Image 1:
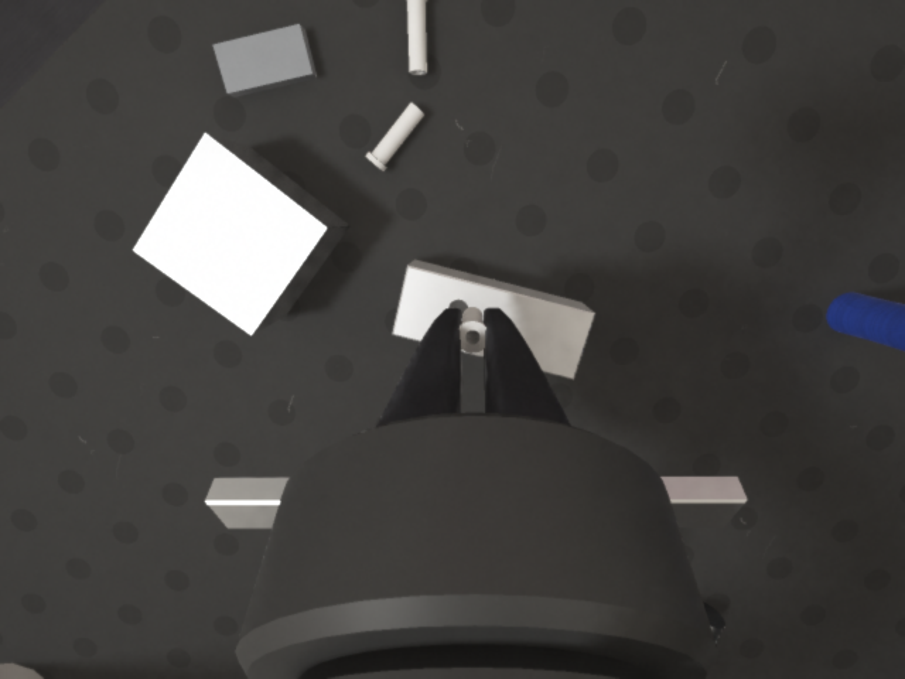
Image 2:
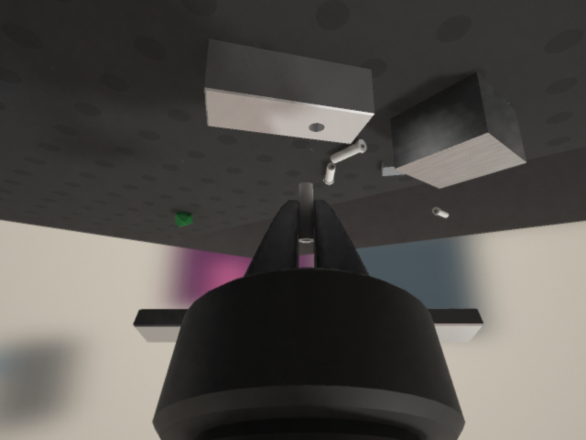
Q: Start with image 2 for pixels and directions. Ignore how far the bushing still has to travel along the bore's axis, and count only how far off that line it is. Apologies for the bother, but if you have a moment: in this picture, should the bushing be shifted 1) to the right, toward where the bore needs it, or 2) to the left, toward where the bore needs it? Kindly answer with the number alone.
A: 1
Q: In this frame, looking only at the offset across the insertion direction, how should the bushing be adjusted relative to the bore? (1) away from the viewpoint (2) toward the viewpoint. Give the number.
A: 2
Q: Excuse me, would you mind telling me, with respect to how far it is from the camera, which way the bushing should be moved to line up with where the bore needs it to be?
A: Nearer the camera
